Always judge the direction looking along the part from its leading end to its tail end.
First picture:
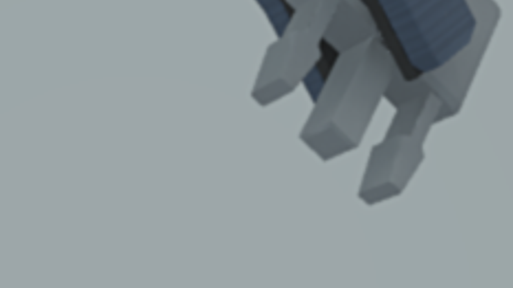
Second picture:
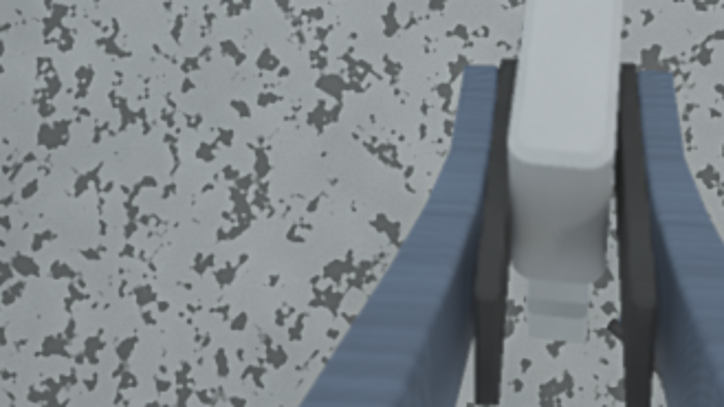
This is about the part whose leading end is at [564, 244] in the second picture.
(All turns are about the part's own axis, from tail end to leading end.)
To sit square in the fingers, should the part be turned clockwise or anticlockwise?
clockwise
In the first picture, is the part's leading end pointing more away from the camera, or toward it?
toward
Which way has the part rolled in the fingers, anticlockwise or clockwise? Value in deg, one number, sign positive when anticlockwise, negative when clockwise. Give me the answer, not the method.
4
